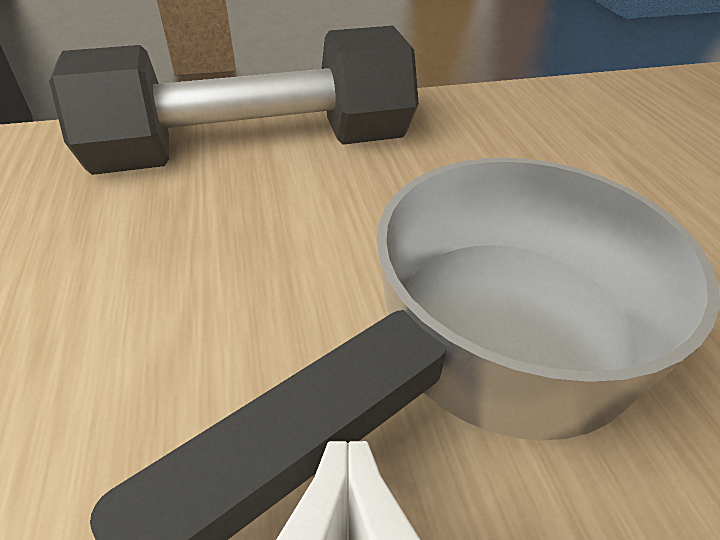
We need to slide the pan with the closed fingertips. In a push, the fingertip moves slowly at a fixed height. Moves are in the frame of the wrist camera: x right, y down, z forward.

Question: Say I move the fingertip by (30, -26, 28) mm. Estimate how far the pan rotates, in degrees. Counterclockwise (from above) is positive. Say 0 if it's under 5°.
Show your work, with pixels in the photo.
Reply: The push goes from (348, 484) to (447, 361).
In the photo, it goes mostly up.
The center of mass is at (507, 308). Projected to the push's height, it's at (519, 271).
The push's line passes through the center of mass.
Pushing up, through the center of mass, slides it with almost no turn.
Answer: 0

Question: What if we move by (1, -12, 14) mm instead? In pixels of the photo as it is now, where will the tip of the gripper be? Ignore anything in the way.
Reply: (354, 419)

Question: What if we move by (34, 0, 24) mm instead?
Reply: (465, 451)

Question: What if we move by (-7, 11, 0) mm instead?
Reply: (320, 528)
